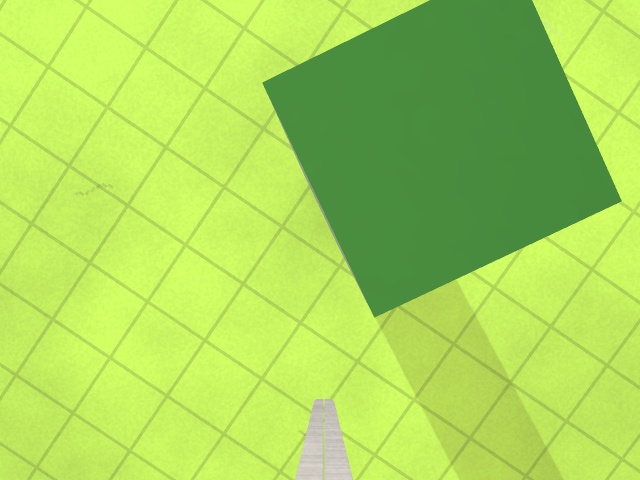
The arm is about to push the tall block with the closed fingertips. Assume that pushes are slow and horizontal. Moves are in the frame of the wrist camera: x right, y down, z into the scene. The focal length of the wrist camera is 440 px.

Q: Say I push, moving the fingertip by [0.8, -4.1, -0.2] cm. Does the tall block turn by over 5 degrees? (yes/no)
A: yes

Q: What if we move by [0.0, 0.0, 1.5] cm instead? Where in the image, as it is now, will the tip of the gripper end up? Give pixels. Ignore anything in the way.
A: [323, 386]
